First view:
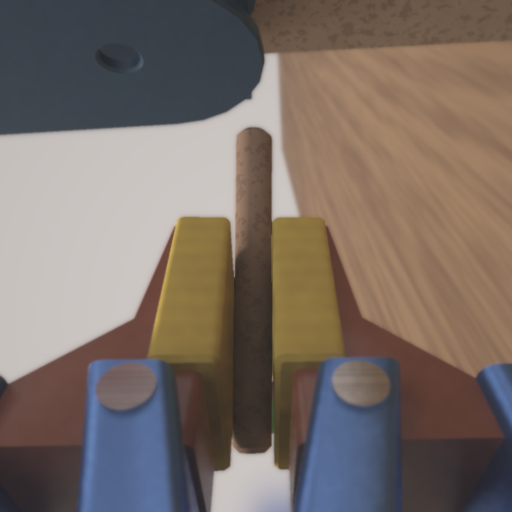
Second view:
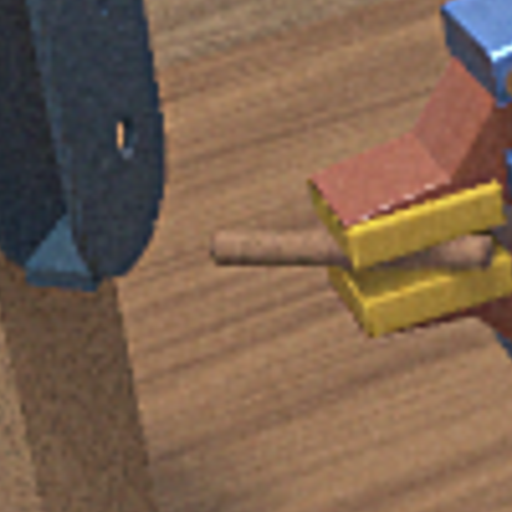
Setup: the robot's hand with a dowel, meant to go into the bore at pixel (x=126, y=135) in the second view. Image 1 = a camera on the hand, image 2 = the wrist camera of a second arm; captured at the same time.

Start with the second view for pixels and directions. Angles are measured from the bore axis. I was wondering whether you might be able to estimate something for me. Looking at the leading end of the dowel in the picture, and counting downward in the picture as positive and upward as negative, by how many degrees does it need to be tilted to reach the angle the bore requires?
-4°
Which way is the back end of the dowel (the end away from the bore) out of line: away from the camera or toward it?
Toward it
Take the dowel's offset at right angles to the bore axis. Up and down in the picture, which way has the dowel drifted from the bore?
Down
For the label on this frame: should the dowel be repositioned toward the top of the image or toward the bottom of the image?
Top
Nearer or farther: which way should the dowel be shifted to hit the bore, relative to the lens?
Nearer
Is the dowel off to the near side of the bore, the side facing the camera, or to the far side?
far
